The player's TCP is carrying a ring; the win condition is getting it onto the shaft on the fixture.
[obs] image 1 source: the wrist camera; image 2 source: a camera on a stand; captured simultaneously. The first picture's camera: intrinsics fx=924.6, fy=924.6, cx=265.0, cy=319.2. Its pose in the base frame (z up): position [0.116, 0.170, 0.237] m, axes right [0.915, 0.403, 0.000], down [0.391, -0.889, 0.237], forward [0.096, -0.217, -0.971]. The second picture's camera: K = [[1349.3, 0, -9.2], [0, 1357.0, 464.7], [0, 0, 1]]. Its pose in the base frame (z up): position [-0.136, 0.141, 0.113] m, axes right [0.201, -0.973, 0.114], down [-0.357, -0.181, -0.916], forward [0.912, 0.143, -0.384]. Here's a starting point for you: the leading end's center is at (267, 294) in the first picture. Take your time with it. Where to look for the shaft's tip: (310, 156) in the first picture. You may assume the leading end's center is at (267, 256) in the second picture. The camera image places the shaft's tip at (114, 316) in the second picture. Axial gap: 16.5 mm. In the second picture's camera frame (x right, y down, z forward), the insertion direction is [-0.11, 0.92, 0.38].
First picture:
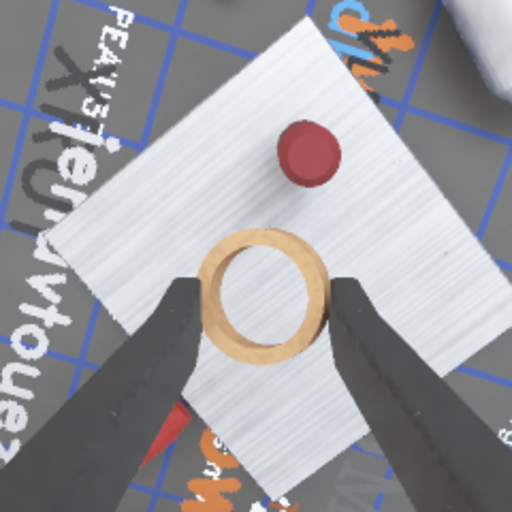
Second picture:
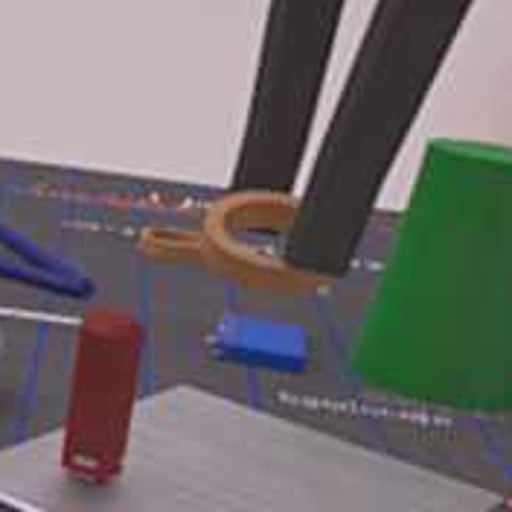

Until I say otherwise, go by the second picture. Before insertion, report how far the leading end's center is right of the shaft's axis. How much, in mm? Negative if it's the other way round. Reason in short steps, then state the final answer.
Leading end at (267, 256), shaft at (114, 316)
Gap along the axis ≈ 16.5 mm
Pushed straight on, it lands at (252, 336)
Its miss has a component of 138.6 px right
Scale that way ≈ 4.98 px/mm
Offset = 138.6 / 4.98 = 27.8 mm
=> +27.8

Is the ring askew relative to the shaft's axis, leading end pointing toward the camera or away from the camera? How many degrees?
away, 20°
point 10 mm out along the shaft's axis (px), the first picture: (312, 159)
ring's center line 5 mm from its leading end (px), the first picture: (259, 296)
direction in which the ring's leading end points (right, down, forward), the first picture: [0.32, -0.11, 0.94]
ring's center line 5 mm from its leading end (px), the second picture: (273, 234)
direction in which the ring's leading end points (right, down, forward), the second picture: [-0.06, 0.74, 0.67]
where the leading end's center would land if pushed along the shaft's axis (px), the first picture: (267, 278)

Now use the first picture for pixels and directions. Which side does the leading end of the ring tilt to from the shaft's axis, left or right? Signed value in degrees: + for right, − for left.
+19
